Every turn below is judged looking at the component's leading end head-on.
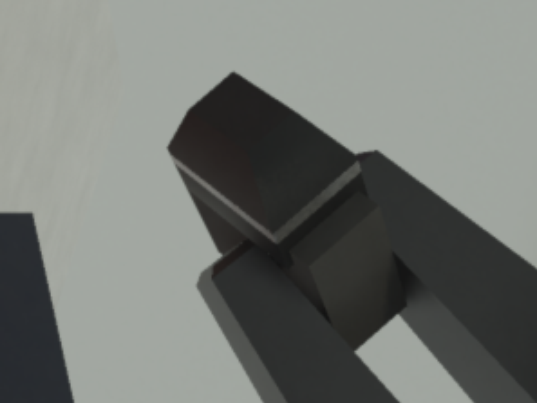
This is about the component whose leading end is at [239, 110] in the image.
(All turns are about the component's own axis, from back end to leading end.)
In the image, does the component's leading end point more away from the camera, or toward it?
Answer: Toward

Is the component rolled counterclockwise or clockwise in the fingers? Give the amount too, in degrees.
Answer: Counterclockwise, 3.3 degrees
